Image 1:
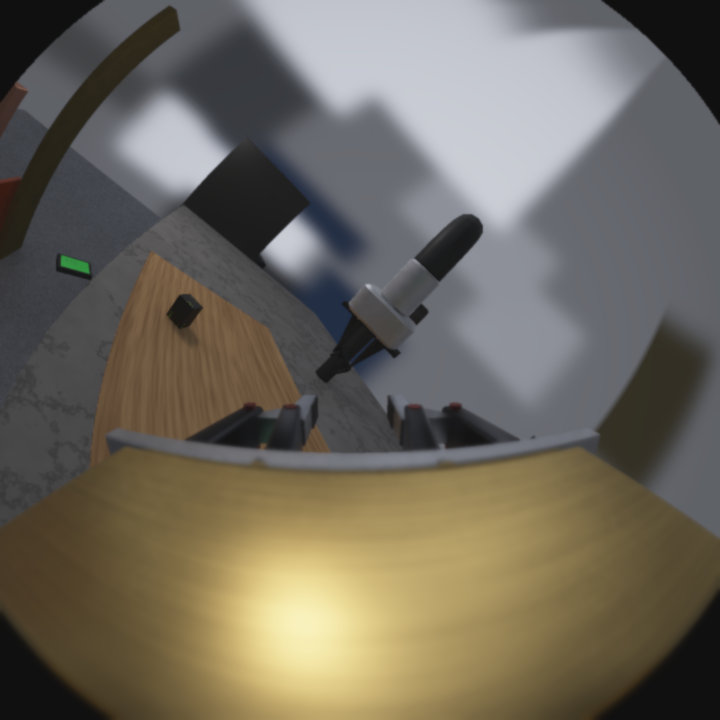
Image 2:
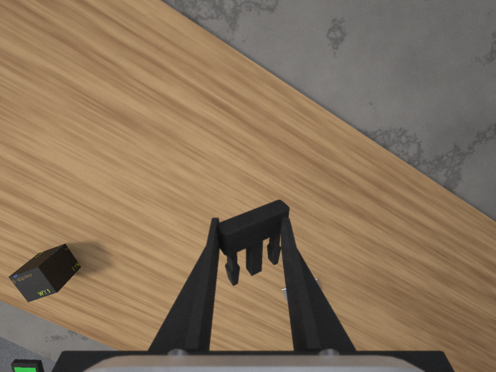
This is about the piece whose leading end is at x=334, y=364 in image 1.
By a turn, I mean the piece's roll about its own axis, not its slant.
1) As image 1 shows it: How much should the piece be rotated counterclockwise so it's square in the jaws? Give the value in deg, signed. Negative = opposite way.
31

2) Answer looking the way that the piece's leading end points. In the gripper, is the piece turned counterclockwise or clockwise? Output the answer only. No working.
Counterclockwise
